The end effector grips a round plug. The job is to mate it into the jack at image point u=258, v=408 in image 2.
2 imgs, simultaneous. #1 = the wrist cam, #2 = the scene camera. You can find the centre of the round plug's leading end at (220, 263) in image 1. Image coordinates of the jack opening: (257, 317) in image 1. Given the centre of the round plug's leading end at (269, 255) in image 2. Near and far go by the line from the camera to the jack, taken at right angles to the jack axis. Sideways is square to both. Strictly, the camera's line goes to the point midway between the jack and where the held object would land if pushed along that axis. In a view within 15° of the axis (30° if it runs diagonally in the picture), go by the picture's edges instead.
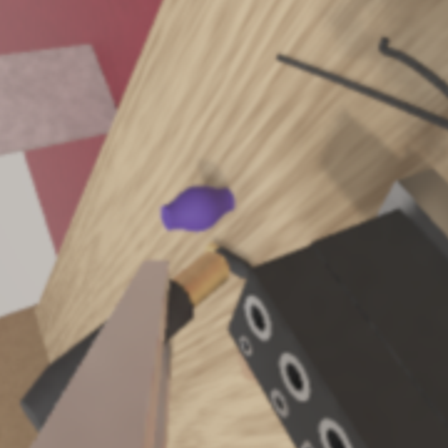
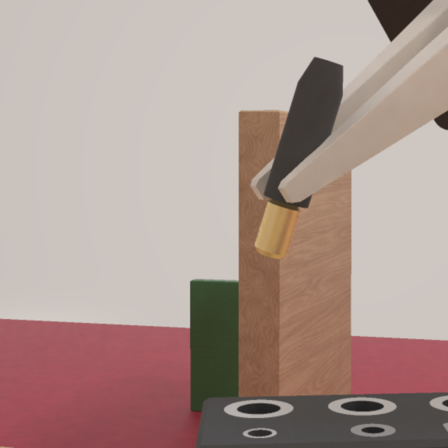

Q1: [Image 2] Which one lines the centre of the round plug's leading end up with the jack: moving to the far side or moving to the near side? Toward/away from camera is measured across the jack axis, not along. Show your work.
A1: Image 2: tip at (269, 255), jack at (258, 408)
Image 1: tip at (220, 263), jack at (257, 317)
Let g be the gap along the axis, d the offset away from image 2's camera, and s the offset to the right in image 2
s ≈ 2.3 mm
In image 2 it looks 36.8 mm out along the axis: 0.97 g + 0.25 d = 36.8
In image 1 it looks 3.4 mm out along the axis: 0.9 g - 0.41 d - 0.16 s = 3.4
Solving: g = 25.7 mm, d = 47.3 mm
Final answer: near side
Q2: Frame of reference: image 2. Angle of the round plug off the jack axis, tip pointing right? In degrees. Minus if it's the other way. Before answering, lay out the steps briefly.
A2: Tip at (269, 255)
30 mm back along its center line: (304, 139)
If it were straight, that would be at (269, 133)
The difference has a component of 35.4 px right
At about 4.07 px/mm, that's 35.4 / 4.07 = 8.7 mm
Its tail end leans asin(8.7 / 30) = 17° that way, so its tip points left
Final answer: -17
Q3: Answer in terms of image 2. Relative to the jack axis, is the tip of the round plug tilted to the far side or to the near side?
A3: far side
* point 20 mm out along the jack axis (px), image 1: (201, 343)
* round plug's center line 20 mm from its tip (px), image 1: (155, 316)
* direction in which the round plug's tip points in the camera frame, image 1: [0.65, -0.41, 0.64]
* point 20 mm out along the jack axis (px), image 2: (258, 309)
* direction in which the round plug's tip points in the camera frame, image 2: [-0.30, 0.95, 0.05]
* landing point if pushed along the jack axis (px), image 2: (269, 359)
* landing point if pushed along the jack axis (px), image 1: (305, 231)
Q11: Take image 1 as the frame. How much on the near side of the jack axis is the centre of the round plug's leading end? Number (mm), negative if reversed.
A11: 43.6
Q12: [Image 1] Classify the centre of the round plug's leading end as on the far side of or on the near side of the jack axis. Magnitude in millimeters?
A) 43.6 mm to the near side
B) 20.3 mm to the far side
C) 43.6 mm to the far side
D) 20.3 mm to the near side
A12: A
